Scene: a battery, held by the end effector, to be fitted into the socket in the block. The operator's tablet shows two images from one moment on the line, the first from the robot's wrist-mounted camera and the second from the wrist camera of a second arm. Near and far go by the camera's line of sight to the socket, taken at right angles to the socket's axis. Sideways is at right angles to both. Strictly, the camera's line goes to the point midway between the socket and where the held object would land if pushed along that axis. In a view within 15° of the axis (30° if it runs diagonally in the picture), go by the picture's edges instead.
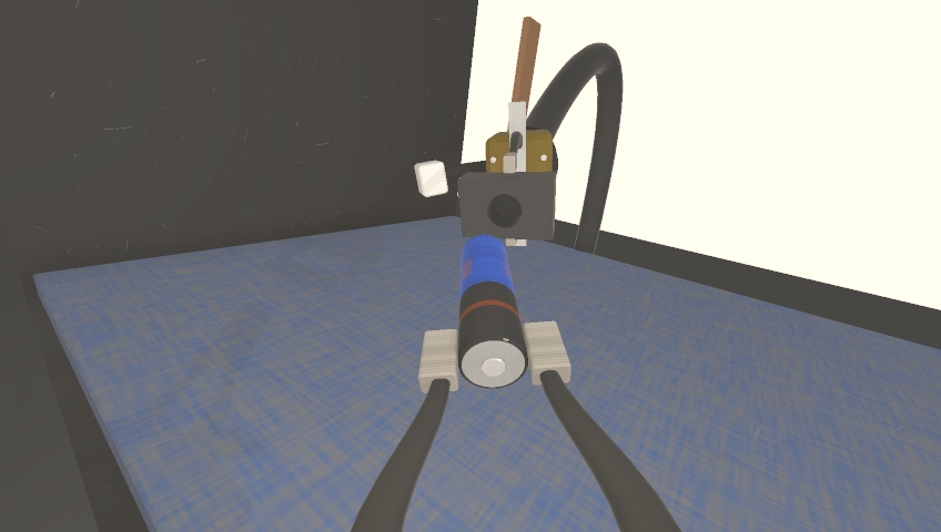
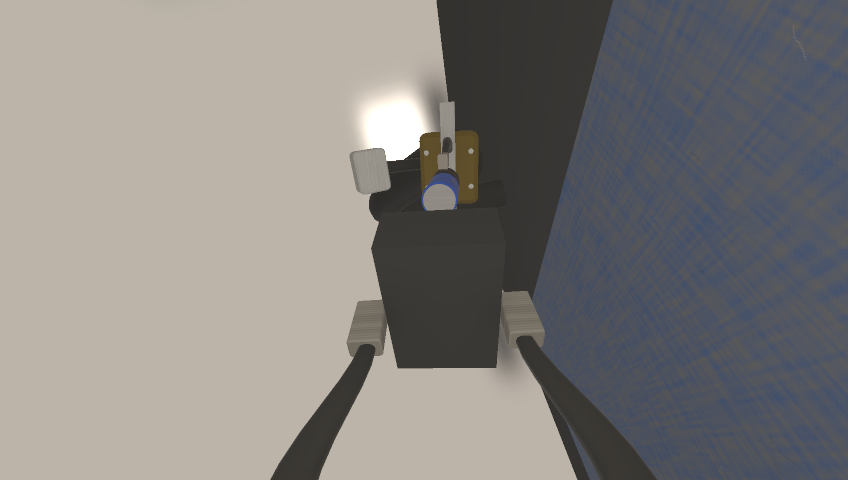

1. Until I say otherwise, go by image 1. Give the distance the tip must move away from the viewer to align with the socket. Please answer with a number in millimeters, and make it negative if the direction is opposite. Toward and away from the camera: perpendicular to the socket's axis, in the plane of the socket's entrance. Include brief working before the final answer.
Image 1: tip at (483, 254), socket at (504, 211)
Image 2: tip at (439, 200), socket at (443, 274)
Let g be the gap along the axis, d the offset away from image 1's camera, and s the offset to the right in image 1
s ≈ 2.0 mm
In image 1 it looks 22.0 mm out along the axis: 0.37 g + 0.93 d - 0.01 s = 22.0
In image 2 it looks 42.5 mm out along the axis: 0.66 g + 0.41 d - 0.63 s = 42.5
Solving: g = 68.5 mm, d = -3.6 mm
=> 3.6
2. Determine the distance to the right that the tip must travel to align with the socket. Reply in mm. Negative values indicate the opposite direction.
-2.0
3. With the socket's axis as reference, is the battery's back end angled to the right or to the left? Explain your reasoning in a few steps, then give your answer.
Tip at (483, 254)
50 mm back along its center line: (489, 322)
If it were straight, that would be at (448, 315)
The difference has a component of 38.5 px to the right
At about 2.88 px/mm, that's 38.5 / 2.88 = 13.4 mm
Its back end leans asin(13.4 / 50) = 16° that way, so its tip points to the left
=> right
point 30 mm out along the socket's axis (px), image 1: (494, 228)
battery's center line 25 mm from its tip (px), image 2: (442, 192)
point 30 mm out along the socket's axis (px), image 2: (443, 232)
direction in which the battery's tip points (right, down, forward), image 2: [-0.12, 0.33, -0.94]
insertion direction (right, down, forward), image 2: [-0.05, 0.58, -0.82]
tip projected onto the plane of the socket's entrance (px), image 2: (438, 281)
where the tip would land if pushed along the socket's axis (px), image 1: (510, 208)
